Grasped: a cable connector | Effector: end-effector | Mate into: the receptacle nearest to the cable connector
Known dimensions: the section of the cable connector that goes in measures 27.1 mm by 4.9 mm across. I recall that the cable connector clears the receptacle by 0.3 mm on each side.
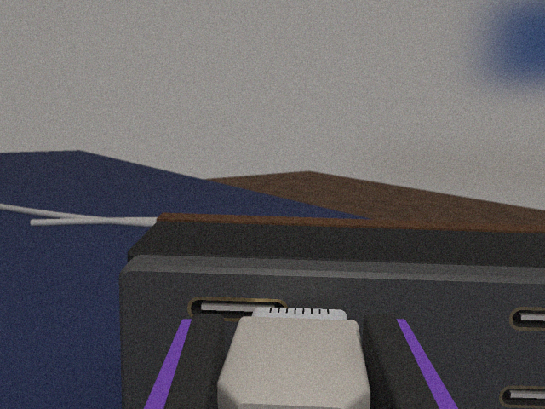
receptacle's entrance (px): (237,309)
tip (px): (299,315)
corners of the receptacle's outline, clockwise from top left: (191,299), (284,302), (284,319), (191,316)
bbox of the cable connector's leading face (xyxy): [253, 306, 346, 325]
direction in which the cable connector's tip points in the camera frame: [0.09, -0.19, 0.98]
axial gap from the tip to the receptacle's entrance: 3.1 mm
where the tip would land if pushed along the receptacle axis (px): (298,311)
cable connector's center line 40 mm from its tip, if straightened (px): (309,391)
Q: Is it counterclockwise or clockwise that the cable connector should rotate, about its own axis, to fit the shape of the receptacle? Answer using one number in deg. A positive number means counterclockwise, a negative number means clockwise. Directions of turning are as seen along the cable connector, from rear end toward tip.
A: -2
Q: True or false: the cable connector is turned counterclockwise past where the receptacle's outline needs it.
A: True
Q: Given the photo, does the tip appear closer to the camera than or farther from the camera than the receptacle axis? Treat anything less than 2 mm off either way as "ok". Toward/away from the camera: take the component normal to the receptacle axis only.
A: ok
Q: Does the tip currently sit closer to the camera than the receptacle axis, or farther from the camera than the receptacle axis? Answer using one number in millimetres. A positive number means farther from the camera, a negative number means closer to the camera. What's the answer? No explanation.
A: 0.4
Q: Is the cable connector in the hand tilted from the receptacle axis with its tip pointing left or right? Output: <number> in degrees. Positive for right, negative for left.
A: 5
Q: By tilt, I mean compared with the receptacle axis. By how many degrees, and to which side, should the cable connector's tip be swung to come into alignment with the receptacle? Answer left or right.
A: 5 degrees, left
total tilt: 5 degrees
